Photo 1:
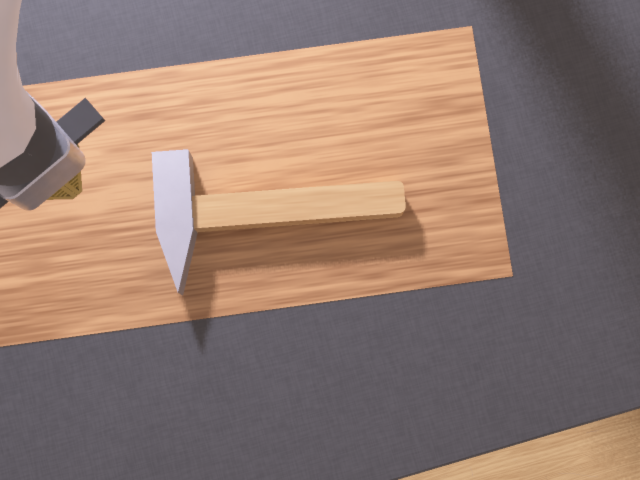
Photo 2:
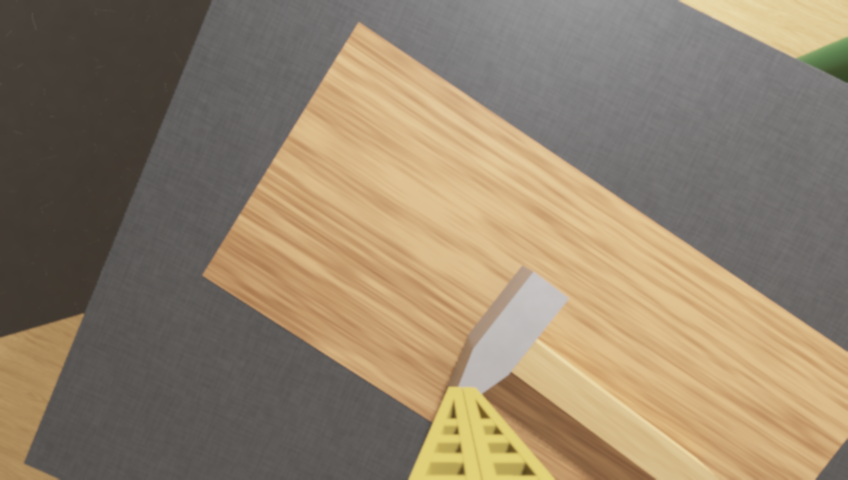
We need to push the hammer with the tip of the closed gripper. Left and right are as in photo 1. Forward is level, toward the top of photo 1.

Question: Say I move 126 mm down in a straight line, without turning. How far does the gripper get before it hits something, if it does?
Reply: All the way
